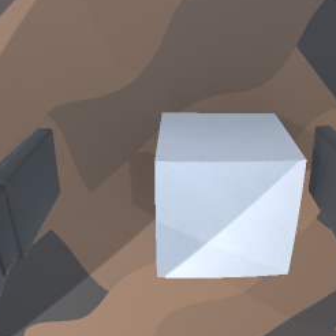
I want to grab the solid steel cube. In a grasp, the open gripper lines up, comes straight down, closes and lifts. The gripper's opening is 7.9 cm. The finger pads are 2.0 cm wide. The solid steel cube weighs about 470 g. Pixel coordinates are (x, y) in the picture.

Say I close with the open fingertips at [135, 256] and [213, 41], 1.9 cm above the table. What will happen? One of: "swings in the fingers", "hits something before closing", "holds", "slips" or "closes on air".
holds
